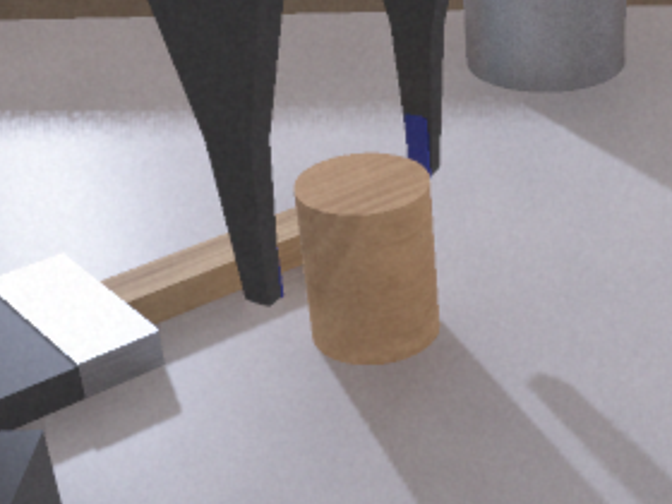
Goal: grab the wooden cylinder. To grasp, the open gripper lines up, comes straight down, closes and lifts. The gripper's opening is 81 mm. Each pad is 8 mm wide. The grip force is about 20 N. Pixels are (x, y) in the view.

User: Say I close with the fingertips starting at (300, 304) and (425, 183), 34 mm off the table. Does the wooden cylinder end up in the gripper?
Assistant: Yes.
